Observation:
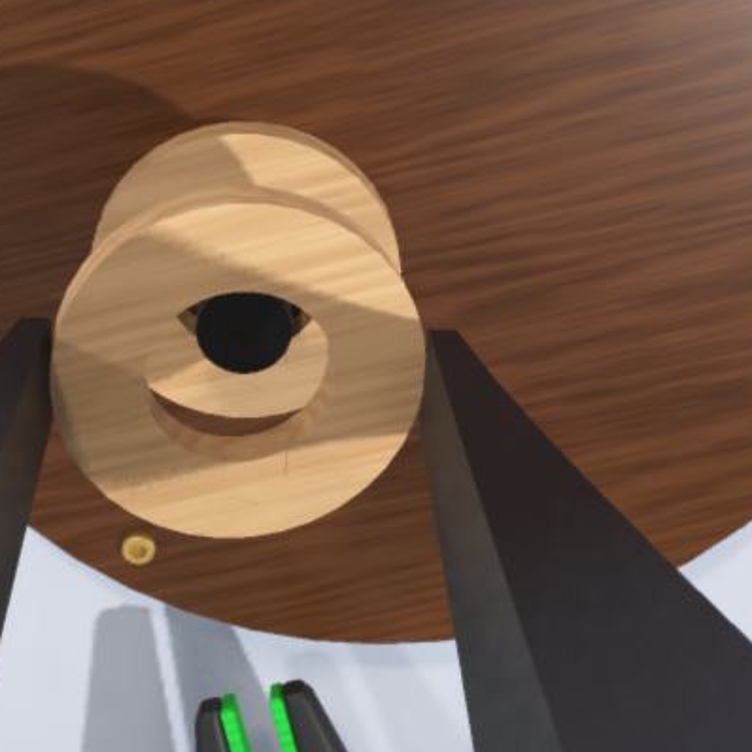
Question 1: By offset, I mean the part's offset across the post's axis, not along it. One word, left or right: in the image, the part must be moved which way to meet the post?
right
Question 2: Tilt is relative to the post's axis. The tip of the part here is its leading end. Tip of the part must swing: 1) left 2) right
2
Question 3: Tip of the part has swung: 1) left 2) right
1
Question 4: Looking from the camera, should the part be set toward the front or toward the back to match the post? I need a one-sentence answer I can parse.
It should be set toward the back.
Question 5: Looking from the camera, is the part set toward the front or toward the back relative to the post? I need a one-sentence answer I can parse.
It is set toward the front.
